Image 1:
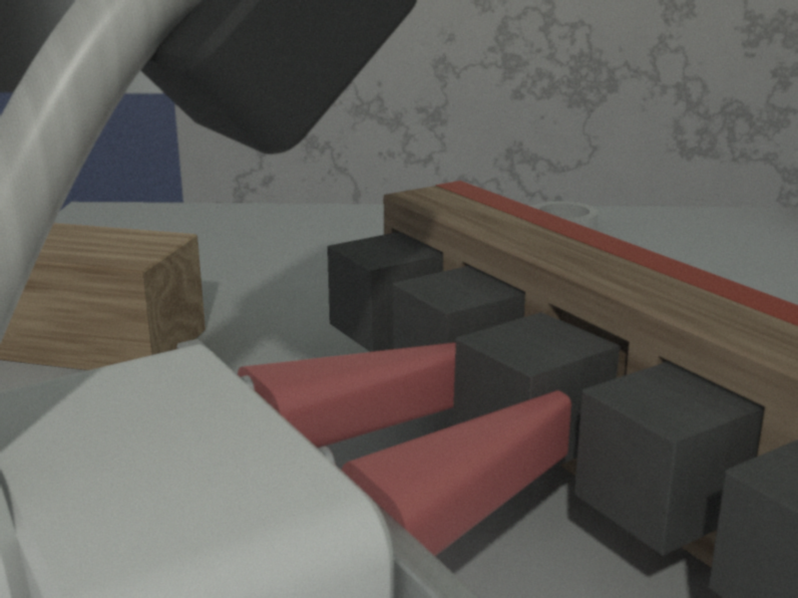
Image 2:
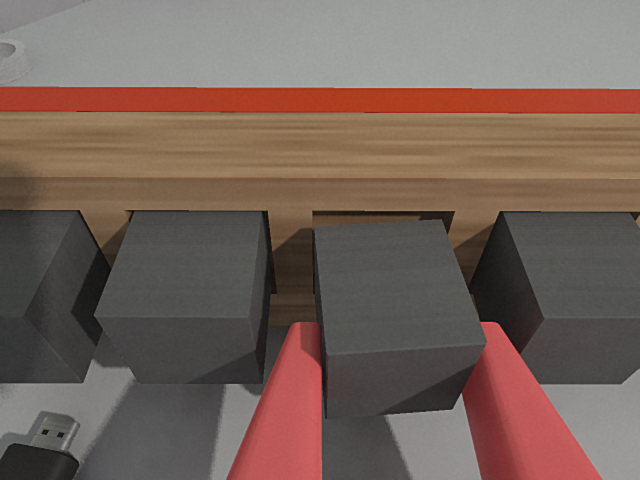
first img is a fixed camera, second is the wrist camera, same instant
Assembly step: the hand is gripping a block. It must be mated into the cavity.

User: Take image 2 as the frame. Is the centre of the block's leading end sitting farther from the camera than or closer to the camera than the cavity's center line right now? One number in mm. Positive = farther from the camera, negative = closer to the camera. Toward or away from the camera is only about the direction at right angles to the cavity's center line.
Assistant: 0.4

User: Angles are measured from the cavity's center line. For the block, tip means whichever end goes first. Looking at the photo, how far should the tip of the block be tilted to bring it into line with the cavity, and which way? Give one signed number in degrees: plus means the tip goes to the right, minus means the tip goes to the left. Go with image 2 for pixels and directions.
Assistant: 5°

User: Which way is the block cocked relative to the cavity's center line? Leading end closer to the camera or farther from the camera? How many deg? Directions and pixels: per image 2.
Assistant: 0°

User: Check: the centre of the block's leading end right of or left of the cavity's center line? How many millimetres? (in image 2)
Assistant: left, 1.0 mm

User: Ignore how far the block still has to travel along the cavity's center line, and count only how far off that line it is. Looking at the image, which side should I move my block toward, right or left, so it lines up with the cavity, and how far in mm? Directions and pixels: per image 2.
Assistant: Right, 1.0 mm
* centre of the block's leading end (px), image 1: (575, 376)
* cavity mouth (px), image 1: (582, 374)
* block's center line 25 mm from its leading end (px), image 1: (497, 404)
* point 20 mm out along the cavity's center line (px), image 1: (516, 395)
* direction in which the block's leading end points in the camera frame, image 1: [0.80, -0.21, 0.56]
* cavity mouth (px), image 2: (376, 256)
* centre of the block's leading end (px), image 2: (372, 263)
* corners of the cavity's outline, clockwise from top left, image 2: (312, 210), (455, 211), (429, 294), (313, 294)
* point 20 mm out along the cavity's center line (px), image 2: (385, 340)
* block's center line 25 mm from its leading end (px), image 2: (395, 372)
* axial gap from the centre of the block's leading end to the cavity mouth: 1.3 mm
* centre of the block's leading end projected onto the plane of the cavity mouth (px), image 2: (372, 258)
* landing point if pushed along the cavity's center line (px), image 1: (579, 374)
